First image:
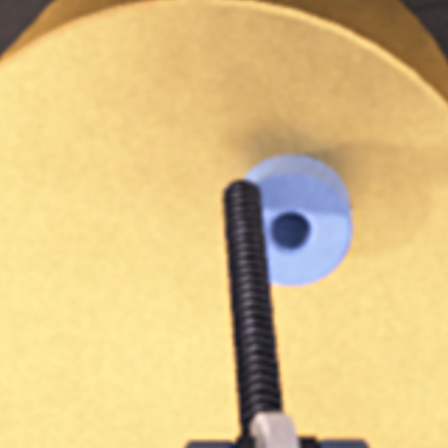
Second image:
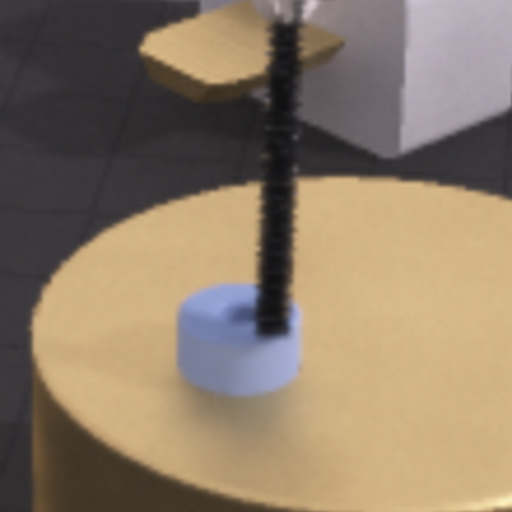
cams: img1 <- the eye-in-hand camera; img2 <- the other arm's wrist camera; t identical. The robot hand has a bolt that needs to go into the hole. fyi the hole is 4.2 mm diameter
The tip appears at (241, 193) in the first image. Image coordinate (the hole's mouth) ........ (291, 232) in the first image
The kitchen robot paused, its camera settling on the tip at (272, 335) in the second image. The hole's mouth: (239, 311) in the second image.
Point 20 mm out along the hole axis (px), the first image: (288, 318)
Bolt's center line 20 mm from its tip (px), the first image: (254, 338)
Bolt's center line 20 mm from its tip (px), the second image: (281, 132)
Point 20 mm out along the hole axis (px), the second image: (244, 132)
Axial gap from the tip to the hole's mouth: 0.8 mm
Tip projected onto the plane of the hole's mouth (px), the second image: (271, 341)
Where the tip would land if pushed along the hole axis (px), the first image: (241, 190)

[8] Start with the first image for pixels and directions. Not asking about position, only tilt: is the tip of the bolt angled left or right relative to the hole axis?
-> Left

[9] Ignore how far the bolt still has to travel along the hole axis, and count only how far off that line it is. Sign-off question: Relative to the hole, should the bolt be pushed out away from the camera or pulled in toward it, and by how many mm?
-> Out away from the camera, 4.0 mm

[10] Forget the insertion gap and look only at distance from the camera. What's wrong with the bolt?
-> Too close to the camera.

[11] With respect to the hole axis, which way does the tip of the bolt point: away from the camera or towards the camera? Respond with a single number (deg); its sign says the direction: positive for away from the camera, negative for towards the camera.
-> -19
